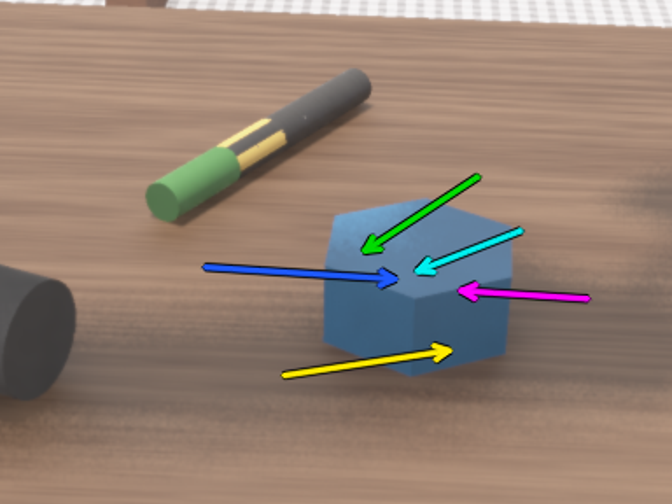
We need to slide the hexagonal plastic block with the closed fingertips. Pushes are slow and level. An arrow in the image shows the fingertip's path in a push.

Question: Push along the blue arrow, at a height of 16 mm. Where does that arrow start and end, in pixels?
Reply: From (205, 267) to (394, 279)

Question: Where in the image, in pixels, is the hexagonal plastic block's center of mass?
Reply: (418, 283)

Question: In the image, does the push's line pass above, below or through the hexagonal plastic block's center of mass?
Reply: Through it

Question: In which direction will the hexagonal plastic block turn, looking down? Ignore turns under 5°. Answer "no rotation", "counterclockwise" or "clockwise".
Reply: no rotation
